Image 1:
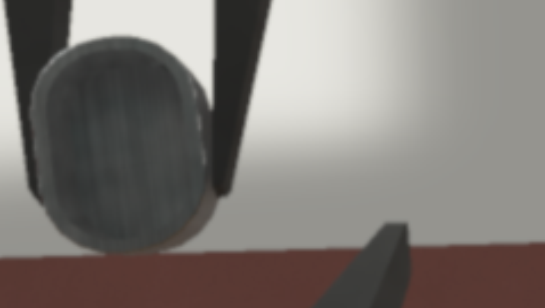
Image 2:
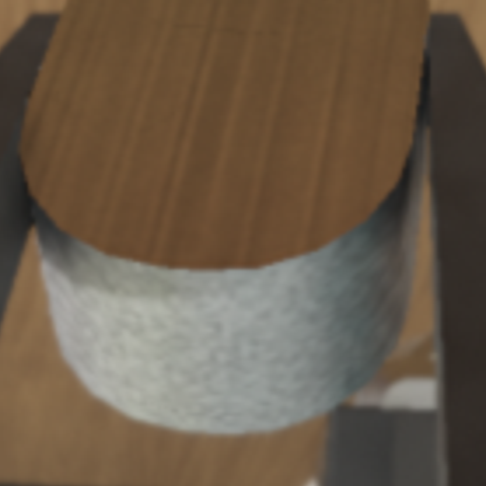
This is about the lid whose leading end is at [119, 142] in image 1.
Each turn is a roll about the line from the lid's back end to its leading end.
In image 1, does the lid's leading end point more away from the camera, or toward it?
Toward
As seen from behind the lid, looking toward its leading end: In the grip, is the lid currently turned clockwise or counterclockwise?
Clockwise
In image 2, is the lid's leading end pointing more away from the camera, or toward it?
Away
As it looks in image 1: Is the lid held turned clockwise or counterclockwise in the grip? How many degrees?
6 deg counterclockwise
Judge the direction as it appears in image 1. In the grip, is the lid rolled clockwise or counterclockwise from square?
Counterclockwise
